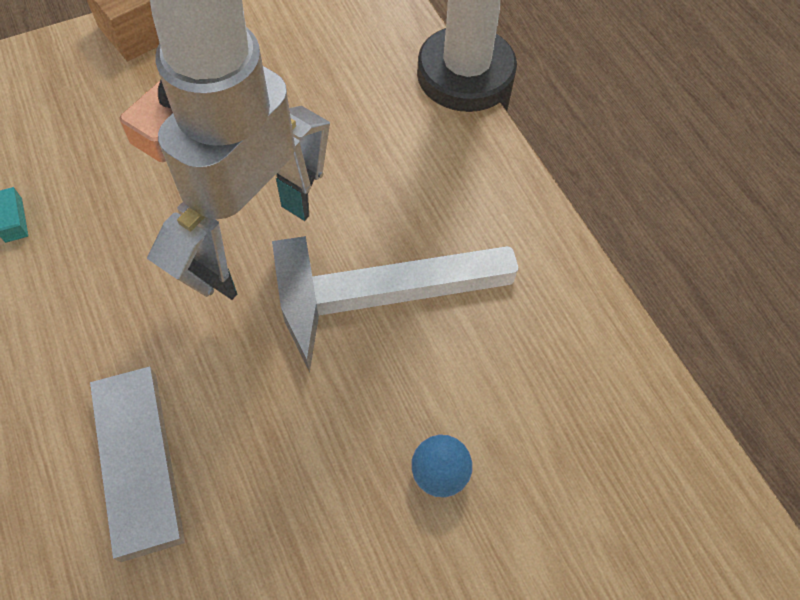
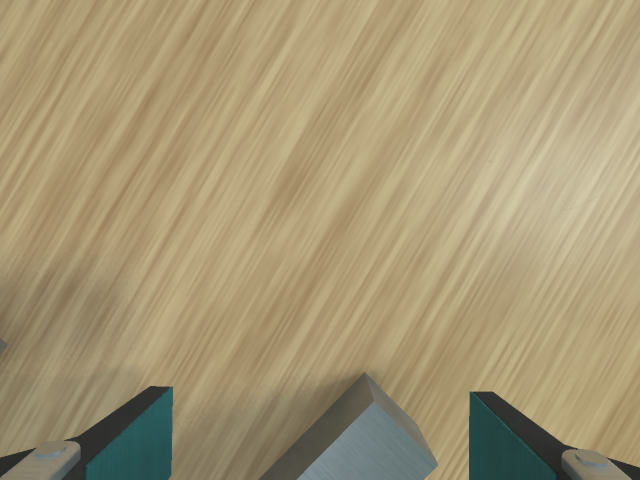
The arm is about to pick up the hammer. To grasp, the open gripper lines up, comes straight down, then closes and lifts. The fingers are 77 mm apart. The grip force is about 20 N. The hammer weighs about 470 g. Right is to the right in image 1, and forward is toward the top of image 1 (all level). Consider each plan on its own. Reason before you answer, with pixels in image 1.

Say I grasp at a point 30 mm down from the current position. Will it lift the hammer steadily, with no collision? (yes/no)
Open fingertips: (232, 304) and (296, 235)
Their height above the table: 9 mm
Way in: clear.
The fingers overlap it by 18 mm from their tips.
They only catch its edge, so the first finger pushes it aside.
Answer: no

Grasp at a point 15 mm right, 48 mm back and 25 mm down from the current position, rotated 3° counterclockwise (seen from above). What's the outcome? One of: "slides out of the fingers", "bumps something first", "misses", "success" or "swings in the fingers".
Open fingertips: (248, 362) and (309, 284)
Their height above the table: 14 mm
Way in: a finger hits the hammer at (312, 278).
Answer: bumps something first

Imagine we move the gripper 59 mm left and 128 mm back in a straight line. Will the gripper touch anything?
Path of the gripper's tip: (260, 249) to (154, 413)
Height above the table: 39 mm to 39 mm
Nothing is in the way.
Answer: No.

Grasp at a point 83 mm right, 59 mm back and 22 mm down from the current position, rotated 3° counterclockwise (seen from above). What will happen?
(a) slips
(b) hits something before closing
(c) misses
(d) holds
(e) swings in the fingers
Open fingertips: (341, 376) and (397, 296)
Their height above the table: 17 mm
Way in: a finger hits the hammer at (385, 286).
Answer: b
